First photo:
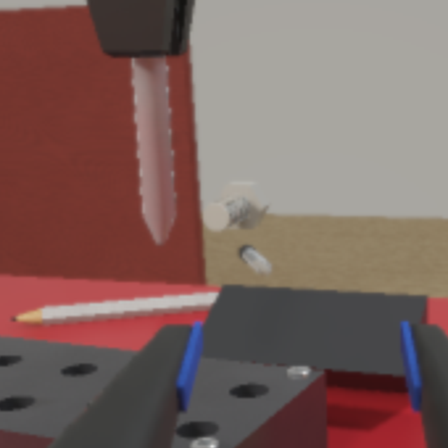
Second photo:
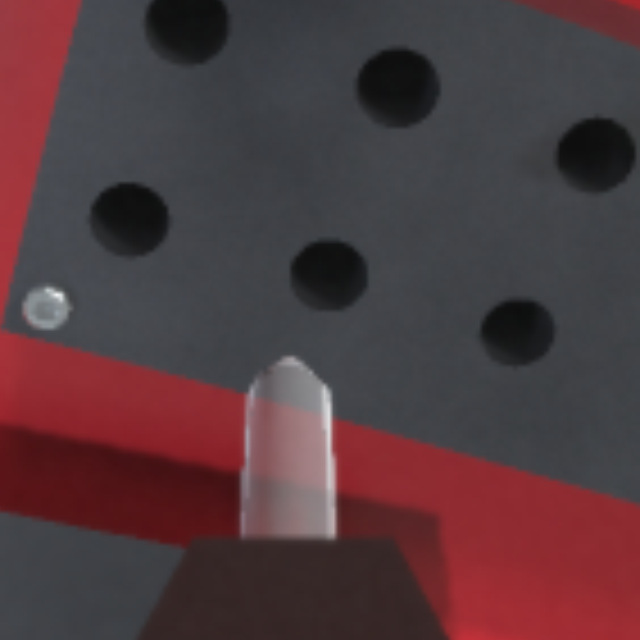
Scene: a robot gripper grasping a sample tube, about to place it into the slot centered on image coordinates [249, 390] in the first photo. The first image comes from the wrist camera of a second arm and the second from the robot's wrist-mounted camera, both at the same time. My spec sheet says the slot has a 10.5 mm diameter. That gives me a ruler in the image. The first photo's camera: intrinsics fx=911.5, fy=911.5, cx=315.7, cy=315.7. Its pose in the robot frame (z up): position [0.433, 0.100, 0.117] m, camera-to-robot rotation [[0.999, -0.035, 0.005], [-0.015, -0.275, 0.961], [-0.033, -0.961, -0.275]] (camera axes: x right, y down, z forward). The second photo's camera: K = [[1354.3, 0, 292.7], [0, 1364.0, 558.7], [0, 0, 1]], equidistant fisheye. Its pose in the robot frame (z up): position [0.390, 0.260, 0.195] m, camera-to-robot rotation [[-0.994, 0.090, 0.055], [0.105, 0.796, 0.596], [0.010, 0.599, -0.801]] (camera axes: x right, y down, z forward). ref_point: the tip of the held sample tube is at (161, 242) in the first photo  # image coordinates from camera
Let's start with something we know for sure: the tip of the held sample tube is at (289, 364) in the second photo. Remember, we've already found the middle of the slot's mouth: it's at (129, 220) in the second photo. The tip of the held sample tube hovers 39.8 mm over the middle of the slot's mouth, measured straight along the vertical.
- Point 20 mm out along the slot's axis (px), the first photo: (245, 317)
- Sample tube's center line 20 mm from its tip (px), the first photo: (156, 162)
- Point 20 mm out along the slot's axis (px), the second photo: (113, 286)
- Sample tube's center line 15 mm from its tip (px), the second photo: (288, 443)
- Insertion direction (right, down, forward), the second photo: [-0.01, -0.60, 0.80]
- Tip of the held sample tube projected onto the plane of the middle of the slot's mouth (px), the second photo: (286, 216)
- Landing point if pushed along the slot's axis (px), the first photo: (173, 390)
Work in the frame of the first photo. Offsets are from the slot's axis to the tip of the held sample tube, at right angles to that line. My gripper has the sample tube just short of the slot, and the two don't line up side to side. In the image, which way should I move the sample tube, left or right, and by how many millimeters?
Right, 19.8 mm
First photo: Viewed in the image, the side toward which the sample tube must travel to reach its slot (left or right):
Right
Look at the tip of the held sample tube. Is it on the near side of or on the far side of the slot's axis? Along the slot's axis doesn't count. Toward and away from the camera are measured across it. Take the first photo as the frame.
Far side
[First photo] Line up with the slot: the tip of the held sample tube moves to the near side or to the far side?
Near side
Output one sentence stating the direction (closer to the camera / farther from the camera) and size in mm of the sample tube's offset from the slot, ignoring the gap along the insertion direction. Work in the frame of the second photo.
The sample tube is 3.0 mm closer to the camera.
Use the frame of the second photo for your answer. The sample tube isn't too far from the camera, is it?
No, it isn't.
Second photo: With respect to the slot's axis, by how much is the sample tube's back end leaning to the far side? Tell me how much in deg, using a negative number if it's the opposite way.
1
